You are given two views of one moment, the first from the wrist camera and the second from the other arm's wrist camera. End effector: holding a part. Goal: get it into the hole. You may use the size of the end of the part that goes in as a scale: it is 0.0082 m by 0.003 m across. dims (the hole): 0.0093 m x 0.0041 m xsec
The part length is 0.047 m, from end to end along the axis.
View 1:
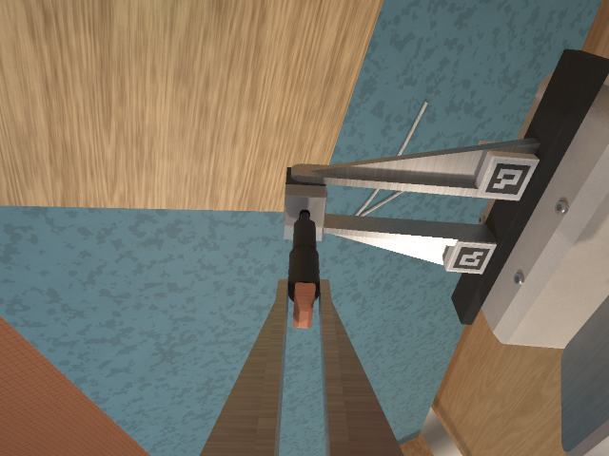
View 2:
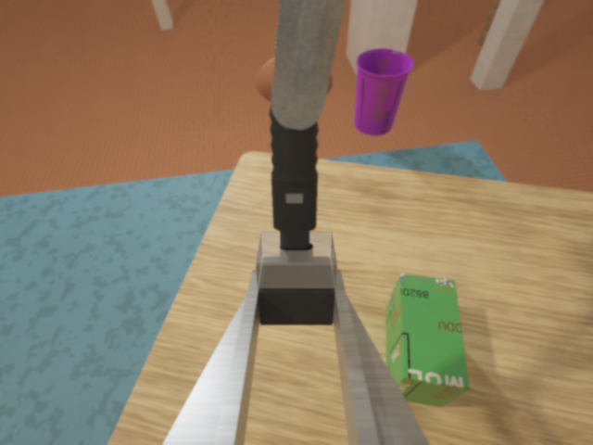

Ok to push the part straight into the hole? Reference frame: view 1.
Yes. It's lined up and straight, so slide it straight in.
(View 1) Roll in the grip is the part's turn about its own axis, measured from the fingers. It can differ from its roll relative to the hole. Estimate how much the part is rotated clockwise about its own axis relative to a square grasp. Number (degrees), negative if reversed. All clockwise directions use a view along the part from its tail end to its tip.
3.1
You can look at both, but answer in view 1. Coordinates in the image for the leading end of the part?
(304, 220)
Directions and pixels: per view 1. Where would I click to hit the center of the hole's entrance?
(304, 219)
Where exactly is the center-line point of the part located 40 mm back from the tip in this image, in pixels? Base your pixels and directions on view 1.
(303, 300)
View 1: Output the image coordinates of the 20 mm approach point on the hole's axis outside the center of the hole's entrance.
(304, 253)
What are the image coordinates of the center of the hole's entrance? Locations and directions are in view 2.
(296, 246)
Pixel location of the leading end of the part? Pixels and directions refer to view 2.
(294, 245)
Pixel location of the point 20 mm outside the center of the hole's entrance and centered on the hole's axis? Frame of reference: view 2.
(296, 178)
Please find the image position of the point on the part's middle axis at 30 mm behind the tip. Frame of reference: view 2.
(294, 137)
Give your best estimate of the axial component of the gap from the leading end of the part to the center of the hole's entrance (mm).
0.2 mm
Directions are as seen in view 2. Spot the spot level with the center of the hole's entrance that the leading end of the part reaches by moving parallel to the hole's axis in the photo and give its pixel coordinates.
(294, 246)
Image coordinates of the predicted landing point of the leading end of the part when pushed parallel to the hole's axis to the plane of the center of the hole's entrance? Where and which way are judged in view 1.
(304, 220)
